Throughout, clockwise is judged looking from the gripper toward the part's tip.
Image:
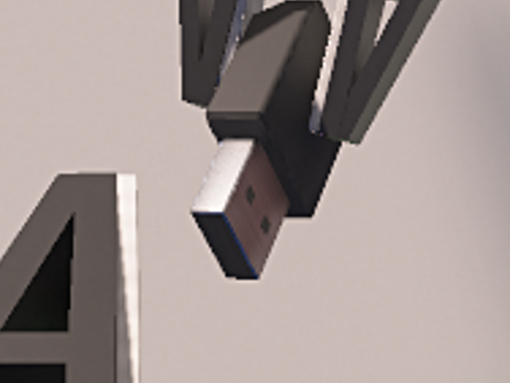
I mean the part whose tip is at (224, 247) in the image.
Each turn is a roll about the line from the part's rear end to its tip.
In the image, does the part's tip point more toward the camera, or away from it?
Toward
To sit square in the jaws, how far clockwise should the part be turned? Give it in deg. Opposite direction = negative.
-19
